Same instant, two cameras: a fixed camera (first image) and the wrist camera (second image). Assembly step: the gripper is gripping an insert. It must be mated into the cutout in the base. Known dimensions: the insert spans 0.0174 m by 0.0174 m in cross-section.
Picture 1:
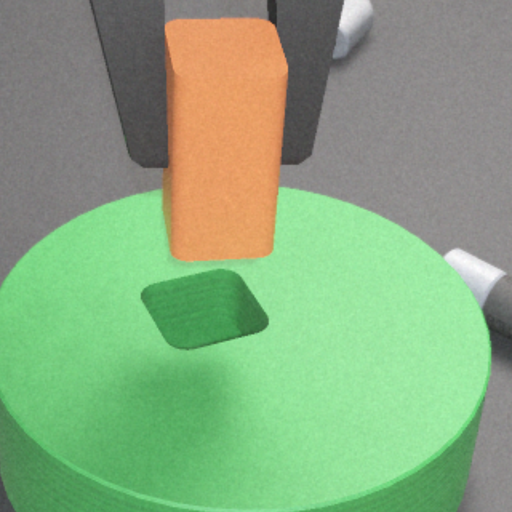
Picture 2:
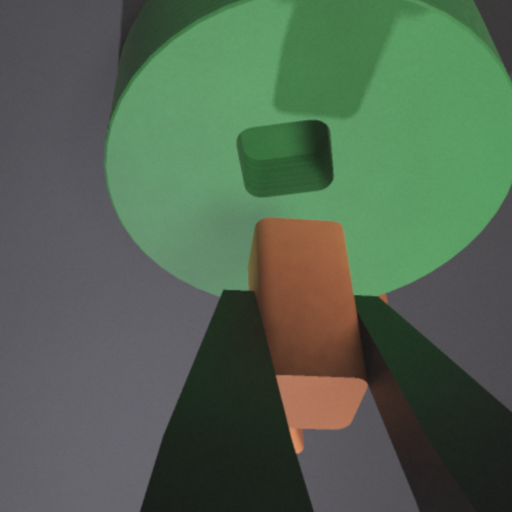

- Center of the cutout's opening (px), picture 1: (204, 308)
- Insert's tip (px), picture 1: (217, 227)
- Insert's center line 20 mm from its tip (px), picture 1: (222, 128)
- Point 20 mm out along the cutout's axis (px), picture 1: (206, 219)
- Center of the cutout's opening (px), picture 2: (286, 160)
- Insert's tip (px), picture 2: (294, 249)
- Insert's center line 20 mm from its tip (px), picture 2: (302, 331)
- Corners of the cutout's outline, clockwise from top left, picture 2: (233, 129), (329, 117), (334, 188), (247, 199)
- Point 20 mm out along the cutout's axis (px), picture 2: (291, 226)
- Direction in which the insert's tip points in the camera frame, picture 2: [-0.02, -0.76, 0.65]
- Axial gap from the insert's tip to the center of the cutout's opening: 21.7 mm
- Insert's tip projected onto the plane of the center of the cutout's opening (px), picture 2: (288, 177)
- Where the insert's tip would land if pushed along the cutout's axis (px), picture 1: (214, 324)
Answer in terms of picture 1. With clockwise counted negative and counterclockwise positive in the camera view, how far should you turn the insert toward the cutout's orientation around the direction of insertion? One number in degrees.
+14.8°
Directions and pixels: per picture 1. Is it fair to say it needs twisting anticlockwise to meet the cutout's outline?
Yes
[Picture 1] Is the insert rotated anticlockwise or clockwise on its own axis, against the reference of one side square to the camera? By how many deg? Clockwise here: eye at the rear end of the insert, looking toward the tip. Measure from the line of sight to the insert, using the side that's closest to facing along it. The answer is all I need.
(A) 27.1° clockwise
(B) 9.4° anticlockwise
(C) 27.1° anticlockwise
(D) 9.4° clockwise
B
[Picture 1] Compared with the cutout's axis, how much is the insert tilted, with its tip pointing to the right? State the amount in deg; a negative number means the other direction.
-0.7
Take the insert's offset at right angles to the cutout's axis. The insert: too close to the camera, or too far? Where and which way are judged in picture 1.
Too close
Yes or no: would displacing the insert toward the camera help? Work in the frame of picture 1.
No
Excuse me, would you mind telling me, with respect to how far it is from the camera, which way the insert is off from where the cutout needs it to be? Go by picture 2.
Too far from the camera
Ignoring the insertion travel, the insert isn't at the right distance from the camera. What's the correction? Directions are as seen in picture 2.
Bring it closer to the camera.
